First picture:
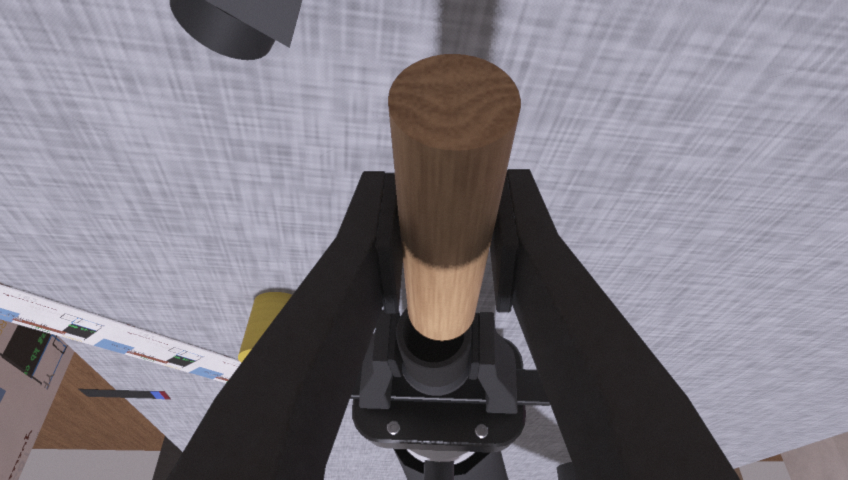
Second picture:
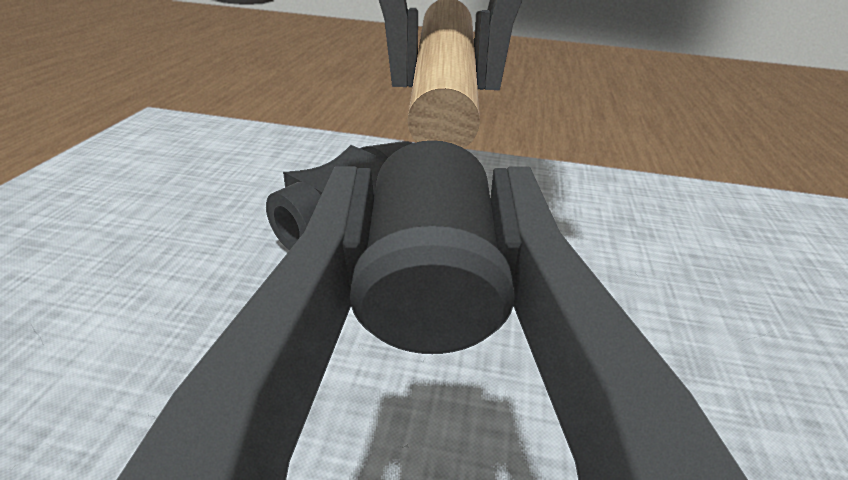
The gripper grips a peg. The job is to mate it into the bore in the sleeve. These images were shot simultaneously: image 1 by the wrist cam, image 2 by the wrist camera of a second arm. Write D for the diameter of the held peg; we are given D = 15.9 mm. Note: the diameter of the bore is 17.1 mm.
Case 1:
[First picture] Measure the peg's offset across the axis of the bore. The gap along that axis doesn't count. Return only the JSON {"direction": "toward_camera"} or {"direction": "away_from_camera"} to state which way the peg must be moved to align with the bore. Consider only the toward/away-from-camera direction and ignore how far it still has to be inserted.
{"direction": "away_from_camera"}

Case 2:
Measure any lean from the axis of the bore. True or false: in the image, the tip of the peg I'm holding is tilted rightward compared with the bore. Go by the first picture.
False

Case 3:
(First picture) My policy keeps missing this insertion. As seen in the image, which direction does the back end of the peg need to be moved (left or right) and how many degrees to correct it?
Left, 2 degrees

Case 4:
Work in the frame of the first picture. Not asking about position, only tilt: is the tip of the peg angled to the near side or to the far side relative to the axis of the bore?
Near side

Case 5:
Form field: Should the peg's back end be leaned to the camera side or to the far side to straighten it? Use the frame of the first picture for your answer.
The back end should be leaned 2° to the camera side.

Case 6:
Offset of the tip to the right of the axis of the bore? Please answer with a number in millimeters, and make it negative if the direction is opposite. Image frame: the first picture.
2.4

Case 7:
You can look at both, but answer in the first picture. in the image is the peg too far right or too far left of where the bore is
too far right

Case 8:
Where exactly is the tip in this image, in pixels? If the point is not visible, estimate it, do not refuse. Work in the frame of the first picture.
(441, 307)

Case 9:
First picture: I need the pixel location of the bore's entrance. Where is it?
(433, 331)

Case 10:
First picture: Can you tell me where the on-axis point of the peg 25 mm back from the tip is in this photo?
(444, 257)

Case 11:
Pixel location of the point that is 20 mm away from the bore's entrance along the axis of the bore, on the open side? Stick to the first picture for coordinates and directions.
(431, 305)

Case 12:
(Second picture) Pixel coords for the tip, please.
(443, 122)

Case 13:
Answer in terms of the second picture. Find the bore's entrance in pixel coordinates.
(432, 187)

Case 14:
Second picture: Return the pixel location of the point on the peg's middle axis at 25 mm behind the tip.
(445, 76)

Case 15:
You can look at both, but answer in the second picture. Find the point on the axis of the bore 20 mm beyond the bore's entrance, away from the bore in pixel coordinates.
(432, 131)

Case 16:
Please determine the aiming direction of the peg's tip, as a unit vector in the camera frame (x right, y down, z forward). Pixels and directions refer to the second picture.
[-0.04, 0.65, -0.76]

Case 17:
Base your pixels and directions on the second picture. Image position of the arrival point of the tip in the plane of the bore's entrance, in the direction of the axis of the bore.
(445, 182)

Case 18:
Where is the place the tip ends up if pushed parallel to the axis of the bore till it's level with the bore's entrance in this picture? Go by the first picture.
(442, 335)

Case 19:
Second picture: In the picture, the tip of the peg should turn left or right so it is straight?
right

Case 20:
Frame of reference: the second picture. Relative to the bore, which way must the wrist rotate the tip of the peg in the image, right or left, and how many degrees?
Right, 2 degrees
